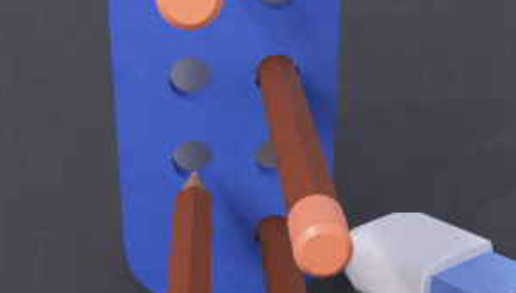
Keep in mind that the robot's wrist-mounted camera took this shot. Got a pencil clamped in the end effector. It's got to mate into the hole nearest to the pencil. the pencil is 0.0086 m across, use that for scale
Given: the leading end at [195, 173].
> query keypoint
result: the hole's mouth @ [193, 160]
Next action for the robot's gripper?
Swing the pencil's back end 2° right and 2° closer to the camera, pivoting on its leading end. Then guide it straight in.
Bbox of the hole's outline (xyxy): [172, 140, 214, 180]
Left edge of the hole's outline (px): [172, 161]
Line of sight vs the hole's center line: 21°
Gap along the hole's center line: 7.4 mm
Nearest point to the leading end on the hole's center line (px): [193, 173]
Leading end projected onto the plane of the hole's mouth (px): [194, 160]
